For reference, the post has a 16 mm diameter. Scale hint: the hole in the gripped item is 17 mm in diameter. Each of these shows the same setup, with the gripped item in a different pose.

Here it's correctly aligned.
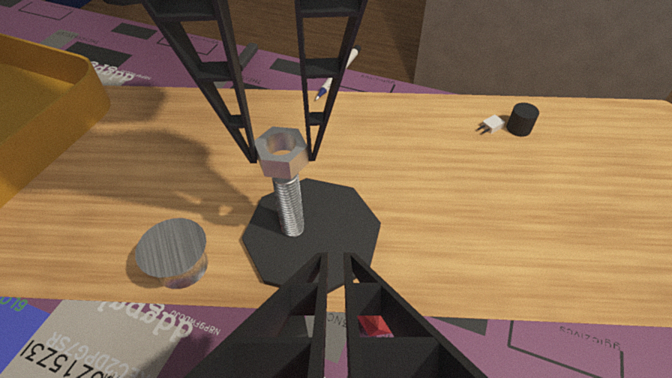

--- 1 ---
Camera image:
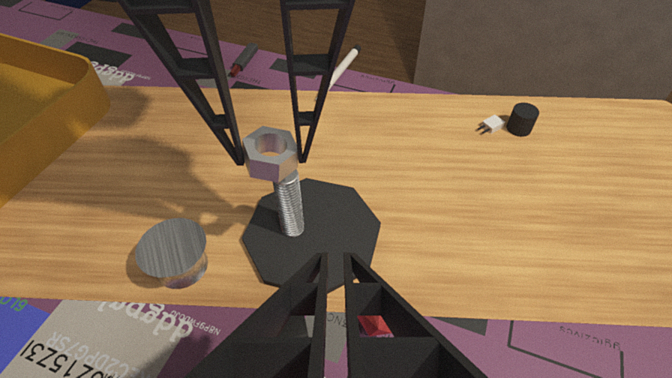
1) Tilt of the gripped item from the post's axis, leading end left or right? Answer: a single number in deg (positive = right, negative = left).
-8
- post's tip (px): (284, 173)
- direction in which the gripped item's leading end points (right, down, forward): [-0.13, 0.65, 0.75]
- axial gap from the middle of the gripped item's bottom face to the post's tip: 18.7 mm

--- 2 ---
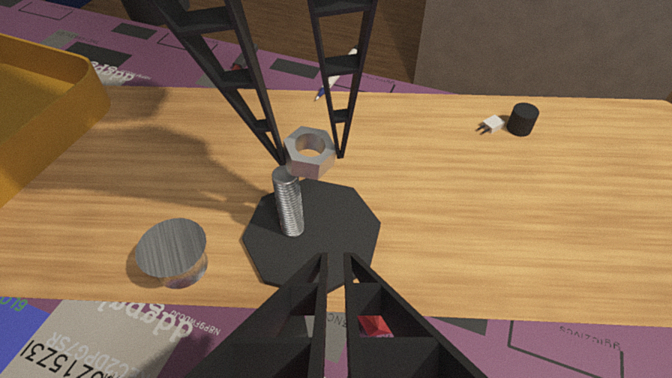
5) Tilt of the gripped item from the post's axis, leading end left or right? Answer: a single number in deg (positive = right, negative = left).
-6
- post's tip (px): (284, 173)
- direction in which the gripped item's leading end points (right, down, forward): [-0.11, 0.58, 0.80]
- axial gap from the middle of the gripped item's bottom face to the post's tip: 7.5 mm

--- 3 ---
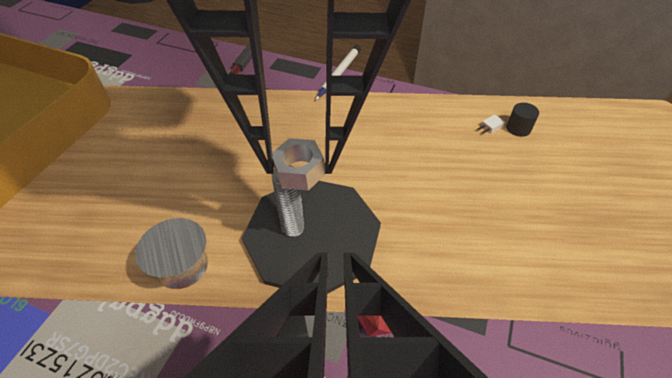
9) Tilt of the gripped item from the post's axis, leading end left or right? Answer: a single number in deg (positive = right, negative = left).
2
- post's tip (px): (284, 173)
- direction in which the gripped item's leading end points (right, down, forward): [0.05, 0.63, 0.77]
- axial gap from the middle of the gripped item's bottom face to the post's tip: 4.5 mm

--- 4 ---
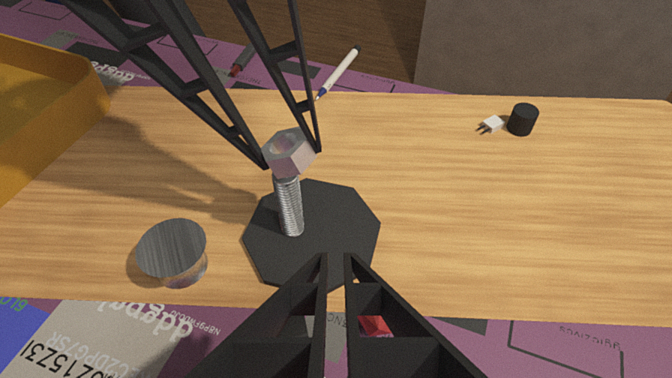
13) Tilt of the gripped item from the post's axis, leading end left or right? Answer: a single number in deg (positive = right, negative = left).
19
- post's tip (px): (284, 173)
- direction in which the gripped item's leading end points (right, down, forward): [0.36, 0.68, 0.64]
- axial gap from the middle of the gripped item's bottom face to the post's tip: 9.1 mm
